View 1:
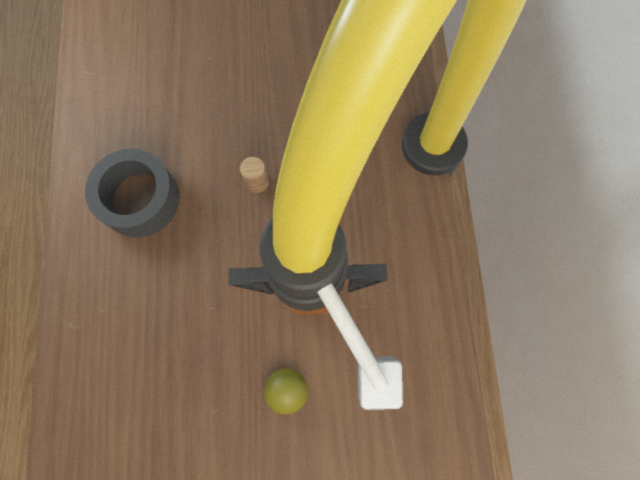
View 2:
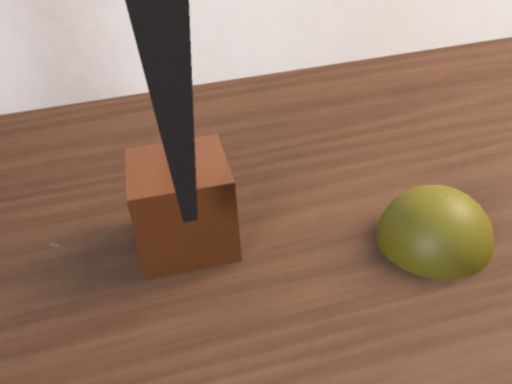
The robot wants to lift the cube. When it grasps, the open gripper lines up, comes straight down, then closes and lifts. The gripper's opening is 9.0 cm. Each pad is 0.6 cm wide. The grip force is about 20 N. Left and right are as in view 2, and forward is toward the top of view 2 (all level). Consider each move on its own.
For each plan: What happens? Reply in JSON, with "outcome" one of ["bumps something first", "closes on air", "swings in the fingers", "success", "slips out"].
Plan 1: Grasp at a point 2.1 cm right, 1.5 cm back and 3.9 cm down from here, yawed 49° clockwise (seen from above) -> {"outcome": "slips out"}
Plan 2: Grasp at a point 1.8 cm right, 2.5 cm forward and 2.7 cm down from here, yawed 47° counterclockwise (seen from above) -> {"outcome": "slips out"}
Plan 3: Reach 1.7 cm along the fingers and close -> {"outcome": "success"}
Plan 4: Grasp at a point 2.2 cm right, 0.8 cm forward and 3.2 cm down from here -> {"outcome": "success"}
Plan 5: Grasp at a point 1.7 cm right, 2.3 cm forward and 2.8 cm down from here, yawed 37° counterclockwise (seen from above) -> {"outcome": "slips out"}
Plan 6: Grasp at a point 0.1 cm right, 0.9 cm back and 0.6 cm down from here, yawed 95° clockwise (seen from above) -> {"outcome": "success"}
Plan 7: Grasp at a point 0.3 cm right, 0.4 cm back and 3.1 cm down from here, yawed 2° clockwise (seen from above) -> {"outcome": "success"}
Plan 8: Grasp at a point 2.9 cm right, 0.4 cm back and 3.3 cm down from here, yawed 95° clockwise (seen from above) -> {"outcome": "bumps something first"}
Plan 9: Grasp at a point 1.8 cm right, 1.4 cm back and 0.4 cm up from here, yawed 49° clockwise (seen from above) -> {"outcome": "closes on air"}
